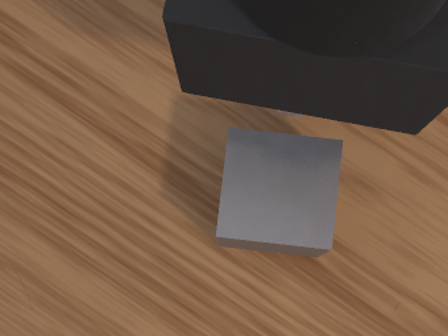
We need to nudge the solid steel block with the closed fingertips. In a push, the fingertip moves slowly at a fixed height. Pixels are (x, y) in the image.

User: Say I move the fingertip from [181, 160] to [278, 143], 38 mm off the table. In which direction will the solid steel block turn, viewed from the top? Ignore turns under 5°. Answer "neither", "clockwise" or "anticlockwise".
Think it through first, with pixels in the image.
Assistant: In the image, it goes mostly right.
The center of mass is at [276, 197]. Projected to the push's height, it's at [277, 192].
The push's line passes above the center of mass.
Pushing right, above the center of mass, turns it clockwise.
Answer: clockwise
